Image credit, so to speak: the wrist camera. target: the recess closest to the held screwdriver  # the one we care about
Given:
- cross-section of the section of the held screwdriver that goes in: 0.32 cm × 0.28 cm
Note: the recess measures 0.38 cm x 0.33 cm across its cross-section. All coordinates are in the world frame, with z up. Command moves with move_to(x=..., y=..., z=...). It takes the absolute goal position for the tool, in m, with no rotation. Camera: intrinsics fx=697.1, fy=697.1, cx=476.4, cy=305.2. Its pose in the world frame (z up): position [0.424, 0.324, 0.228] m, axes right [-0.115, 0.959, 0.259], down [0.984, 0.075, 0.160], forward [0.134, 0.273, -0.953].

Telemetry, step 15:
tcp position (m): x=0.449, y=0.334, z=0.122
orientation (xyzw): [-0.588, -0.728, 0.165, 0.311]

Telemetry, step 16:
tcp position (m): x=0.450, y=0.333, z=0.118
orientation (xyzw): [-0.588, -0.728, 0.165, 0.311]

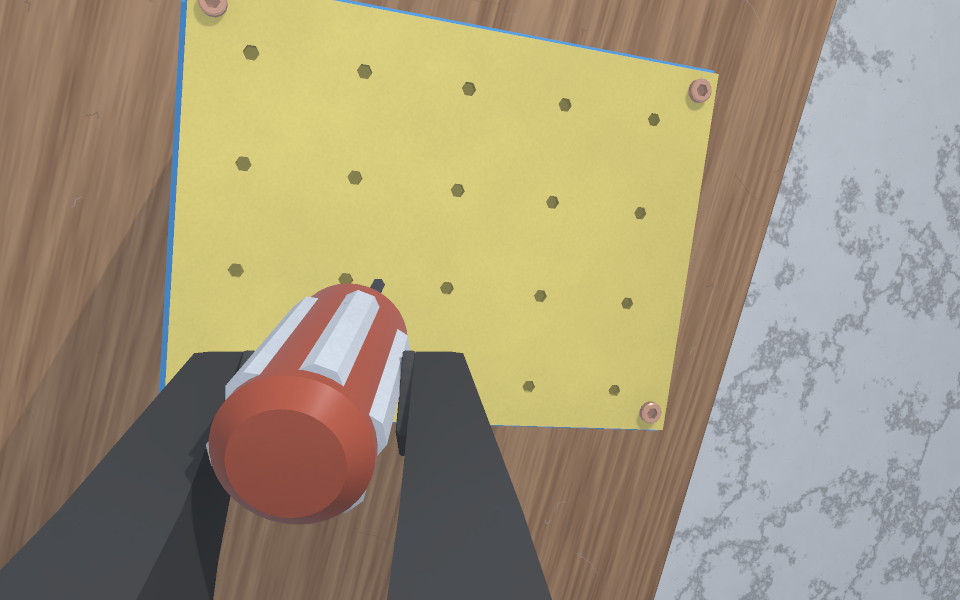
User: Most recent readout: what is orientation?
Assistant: [-0.588, -0.728, 0.165, 0.311]
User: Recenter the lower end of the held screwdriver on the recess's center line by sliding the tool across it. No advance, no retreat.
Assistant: move_to(x=0.452, y=0.327, z=0.118)
